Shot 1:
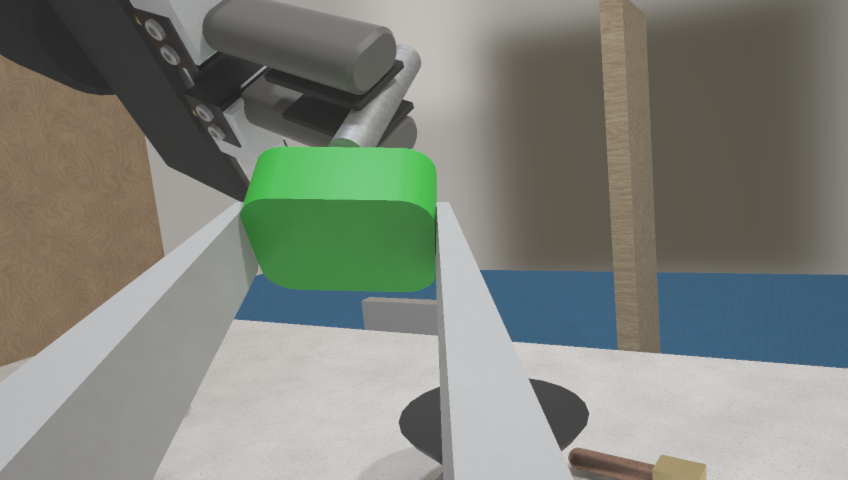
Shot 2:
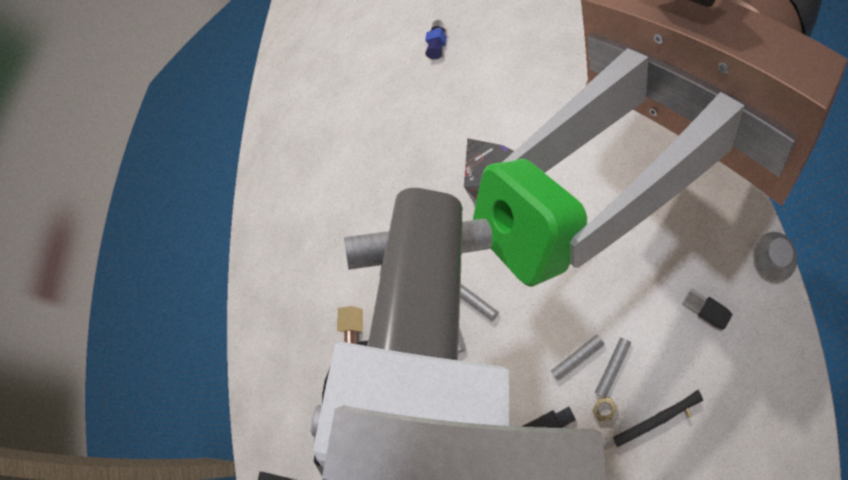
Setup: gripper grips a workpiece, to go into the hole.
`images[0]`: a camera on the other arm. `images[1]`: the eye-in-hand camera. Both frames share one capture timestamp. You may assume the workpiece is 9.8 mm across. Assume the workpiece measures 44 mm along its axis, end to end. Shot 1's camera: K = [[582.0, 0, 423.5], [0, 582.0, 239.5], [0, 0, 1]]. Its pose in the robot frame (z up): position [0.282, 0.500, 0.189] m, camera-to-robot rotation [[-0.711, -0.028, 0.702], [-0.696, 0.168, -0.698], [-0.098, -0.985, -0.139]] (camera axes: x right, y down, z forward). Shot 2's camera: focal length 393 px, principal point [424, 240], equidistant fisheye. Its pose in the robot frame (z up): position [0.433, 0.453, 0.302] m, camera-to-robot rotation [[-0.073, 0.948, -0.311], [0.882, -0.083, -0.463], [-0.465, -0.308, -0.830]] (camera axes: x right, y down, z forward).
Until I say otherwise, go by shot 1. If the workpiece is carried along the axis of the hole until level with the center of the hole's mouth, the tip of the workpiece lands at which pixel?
[341, 188]
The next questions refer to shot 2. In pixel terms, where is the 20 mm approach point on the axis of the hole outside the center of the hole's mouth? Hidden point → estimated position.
[452, 230]
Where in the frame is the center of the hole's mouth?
[502, 216]
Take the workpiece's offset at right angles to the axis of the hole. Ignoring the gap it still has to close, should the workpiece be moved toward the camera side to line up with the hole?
No
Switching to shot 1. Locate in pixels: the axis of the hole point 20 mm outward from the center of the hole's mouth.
[374, 129]
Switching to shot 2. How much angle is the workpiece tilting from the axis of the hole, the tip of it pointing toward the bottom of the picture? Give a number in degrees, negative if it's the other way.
+8
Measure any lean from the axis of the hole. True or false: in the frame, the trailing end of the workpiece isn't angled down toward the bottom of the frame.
True
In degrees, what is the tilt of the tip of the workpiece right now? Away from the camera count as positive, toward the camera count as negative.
-13°
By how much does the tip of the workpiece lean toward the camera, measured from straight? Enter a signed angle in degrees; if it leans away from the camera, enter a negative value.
13°
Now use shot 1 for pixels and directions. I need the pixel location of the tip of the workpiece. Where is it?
[347, 154]
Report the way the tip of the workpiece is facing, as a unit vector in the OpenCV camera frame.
[-0.29, 0.71, -0.64]
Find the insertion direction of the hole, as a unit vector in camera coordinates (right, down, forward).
[-0.04, 0.78, -0.62]
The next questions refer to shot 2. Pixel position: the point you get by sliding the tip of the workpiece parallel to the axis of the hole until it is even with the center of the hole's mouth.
[511, 226]
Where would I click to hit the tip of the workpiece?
[485, 234]
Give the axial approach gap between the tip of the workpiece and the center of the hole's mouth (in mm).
10.8
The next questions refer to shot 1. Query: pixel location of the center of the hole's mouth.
[365, 188]
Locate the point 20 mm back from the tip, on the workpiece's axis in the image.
[376, 106]
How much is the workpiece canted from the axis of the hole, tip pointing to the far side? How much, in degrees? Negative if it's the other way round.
-1
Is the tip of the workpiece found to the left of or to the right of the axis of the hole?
Left
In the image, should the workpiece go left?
No
